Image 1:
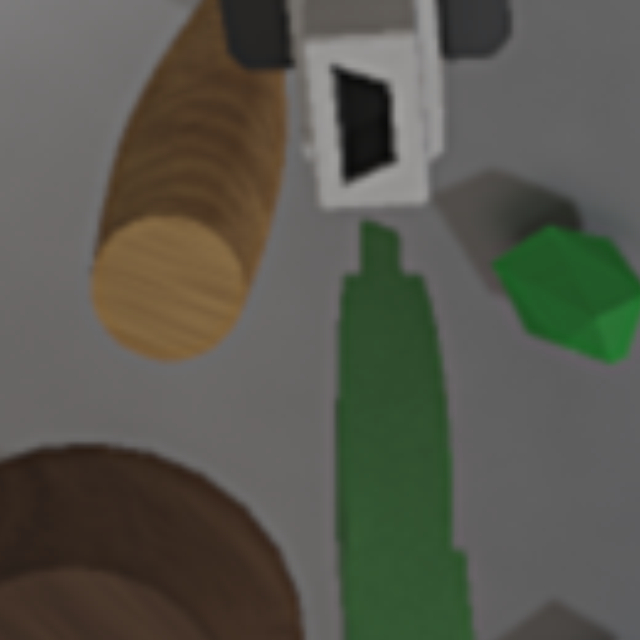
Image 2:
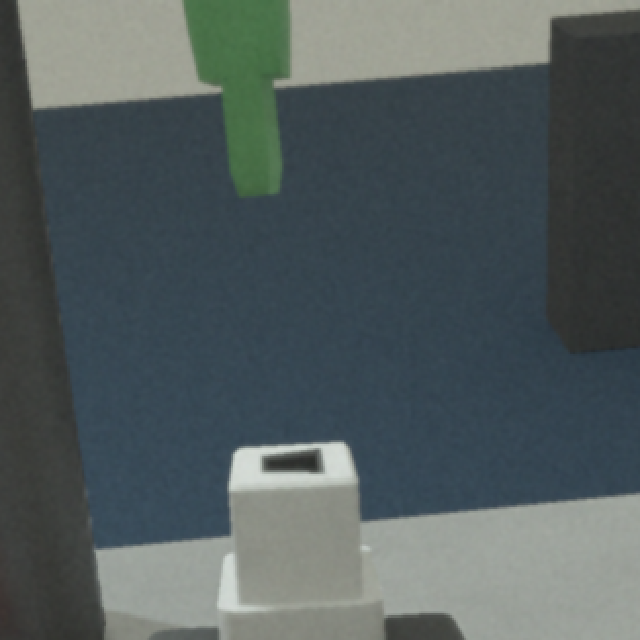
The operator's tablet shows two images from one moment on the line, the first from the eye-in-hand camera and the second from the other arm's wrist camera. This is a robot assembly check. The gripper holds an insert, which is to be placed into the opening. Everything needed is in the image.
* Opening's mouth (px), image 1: [365, 124]
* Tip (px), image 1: [377, 256]
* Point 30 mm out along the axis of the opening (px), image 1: [359, 341]
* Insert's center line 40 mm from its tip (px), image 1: [400, 622]
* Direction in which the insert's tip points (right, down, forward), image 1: [-0.01, -0.52, 0.86]
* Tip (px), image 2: [259, 195]
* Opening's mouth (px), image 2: [292, 462]
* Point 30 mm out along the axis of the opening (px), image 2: [268, 58]
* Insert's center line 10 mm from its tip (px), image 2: [243, 54]
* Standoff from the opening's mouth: 20.4 mm
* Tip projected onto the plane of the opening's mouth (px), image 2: [275, 464]
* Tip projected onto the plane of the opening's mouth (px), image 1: [380, 116]
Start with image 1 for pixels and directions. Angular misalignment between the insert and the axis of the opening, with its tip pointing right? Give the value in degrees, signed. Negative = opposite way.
-2.6
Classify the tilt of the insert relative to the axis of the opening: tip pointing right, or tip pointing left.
Left
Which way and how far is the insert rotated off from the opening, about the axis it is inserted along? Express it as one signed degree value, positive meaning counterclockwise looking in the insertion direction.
-5.9°
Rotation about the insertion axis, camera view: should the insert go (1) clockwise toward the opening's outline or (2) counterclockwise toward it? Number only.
2
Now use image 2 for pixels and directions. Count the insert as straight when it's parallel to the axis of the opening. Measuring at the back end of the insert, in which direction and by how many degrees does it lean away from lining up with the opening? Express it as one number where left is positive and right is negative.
+2.6°
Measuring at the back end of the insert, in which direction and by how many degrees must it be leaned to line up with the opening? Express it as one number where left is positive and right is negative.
-2.6°
